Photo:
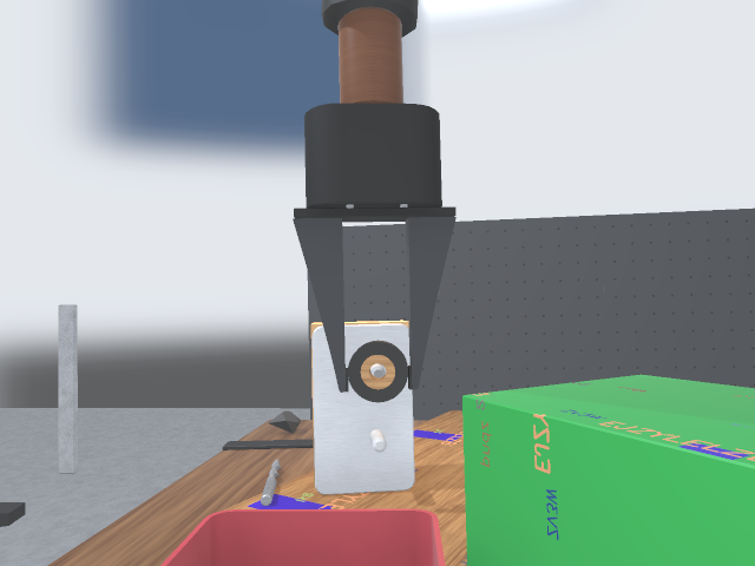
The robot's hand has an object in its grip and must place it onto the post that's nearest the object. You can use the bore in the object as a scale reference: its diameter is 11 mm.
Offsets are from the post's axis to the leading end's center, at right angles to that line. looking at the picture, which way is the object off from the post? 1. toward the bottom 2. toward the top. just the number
2
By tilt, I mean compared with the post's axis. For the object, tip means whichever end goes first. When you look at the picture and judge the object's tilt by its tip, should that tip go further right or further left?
The tip should go further left.
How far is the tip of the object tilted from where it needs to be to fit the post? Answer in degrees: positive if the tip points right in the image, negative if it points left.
+8°
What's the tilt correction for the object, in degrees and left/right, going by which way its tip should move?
8° left
